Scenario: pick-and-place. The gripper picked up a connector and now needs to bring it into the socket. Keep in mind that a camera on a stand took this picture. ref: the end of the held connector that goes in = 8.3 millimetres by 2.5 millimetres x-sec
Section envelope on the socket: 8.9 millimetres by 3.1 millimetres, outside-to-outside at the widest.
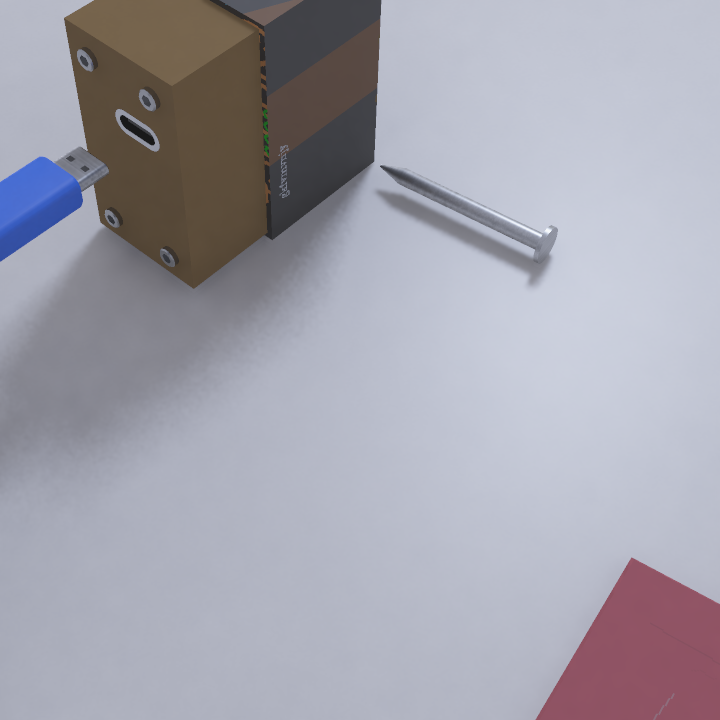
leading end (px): (93, 159)
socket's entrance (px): (137, 130)
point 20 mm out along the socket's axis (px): (49, 188)
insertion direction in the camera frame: [0.66, -0.58, 0.49]
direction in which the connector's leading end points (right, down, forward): [0.66, -0.58, 0.49]
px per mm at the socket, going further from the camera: 2.7
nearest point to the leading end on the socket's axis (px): (93, 159)
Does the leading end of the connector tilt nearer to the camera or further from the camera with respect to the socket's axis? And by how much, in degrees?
nearer, 0.2°
